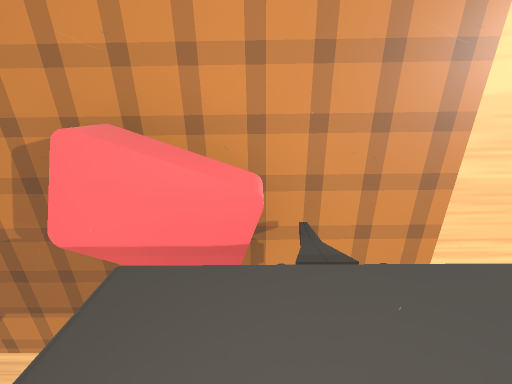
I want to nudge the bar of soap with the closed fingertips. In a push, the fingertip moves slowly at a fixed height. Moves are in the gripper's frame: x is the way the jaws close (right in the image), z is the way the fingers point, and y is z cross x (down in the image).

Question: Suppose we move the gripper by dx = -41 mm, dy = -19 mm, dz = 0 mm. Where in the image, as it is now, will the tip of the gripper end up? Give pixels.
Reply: [227, 194]

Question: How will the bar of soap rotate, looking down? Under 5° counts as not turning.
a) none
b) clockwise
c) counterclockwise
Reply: c
